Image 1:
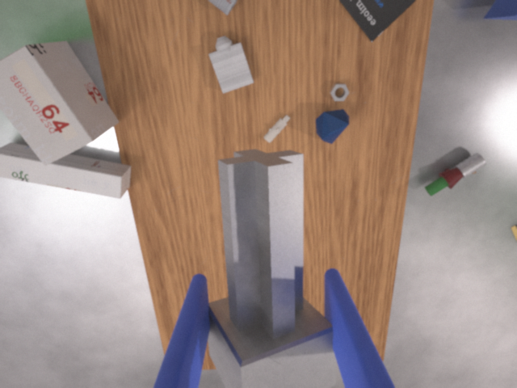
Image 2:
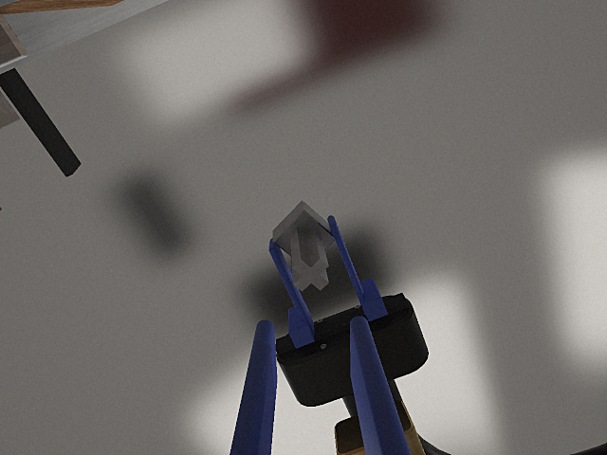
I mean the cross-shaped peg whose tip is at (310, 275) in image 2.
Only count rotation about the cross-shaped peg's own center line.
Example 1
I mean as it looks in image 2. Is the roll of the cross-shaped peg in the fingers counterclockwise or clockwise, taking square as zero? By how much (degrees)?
25° counterclockwise
